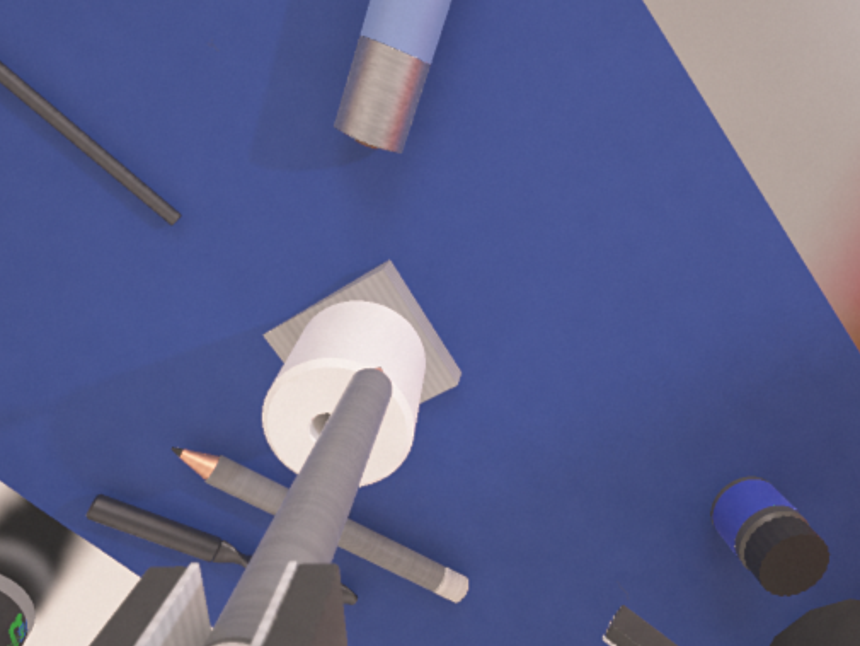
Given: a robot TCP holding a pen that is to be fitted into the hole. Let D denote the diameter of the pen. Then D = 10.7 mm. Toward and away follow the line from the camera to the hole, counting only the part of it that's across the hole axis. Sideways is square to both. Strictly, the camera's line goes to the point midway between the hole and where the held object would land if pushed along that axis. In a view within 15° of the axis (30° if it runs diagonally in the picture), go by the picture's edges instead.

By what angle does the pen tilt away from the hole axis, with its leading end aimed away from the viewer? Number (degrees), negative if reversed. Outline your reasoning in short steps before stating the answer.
If it were straight, the pen would be seen about 27° from end-on
It's seen about 21° from end-on
Its tail end leans 27 - 21 = 6° toward the viewer, so its leading end points away from the viewer
Final answer: +6
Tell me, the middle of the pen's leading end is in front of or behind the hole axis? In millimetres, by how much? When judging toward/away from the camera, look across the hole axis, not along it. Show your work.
Leading end at (379, 368), hole at (328, 430)
Gap along the axis ≈ 9.5 mm
Pushed straight in, it lands at (384, 353)
Its miss has a component of 90.7 px toward the viewer
Scale that way ≈ 3.11 px/mm
Offset = 90.7 / 3.11 = 29.2 mm
Final answer: In front, 29.2 mm
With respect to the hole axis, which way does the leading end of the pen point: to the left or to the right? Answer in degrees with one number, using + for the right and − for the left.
+3
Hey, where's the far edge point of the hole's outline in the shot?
(323, 445)
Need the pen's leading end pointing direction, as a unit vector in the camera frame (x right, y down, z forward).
[-0.01, -0.34, 0.94]
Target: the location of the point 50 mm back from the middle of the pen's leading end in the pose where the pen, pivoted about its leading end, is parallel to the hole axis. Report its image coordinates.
(346, 479)
